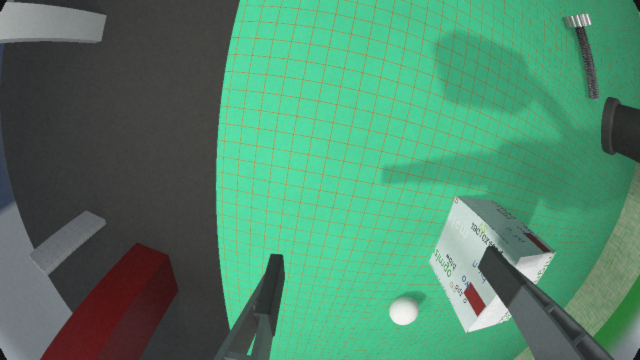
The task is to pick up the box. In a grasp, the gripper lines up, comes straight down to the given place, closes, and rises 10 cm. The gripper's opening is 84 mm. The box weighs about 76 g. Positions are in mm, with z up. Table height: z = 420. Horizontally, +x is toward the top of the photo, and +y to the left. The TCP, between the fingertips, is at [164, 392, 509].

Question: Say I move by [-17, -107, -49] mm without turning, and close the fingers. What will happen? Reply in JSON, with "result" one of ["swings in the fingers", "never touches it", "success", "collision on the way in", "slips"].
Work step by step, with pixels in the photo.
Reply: Open fingertips: [461, 224] and [531, 218]
Their height above the table: 40 mm
Way in: clear.
The fingers overlap it by 45 mm from their tips.
Width at the pads: 50 mm
Once gripped, the pads press on it head-on.
Weight: about 76 g
Center of mass: [486, 259], 35 mm horizontally from the middle of where it's gripped
The pads can hold that.
Answer: {"result": "success"}

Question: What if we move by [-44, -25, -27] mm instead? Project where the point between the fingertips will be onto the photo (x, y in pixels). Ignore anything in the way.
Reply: [409, 285]

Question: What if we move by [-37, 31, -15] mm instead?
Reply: [316, 299]

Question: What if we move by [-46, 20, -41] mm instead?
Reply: [334, 277]

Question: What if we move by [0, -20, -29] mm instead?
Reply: [419, 224]

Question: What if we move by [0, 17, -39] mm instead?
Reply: [344, 216]

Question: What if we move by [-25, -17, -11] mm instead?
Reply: [413, 285]

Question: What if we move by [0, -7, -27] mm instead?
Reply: [396, 227]

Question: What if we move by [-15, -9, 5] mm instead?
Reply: [412, 298]
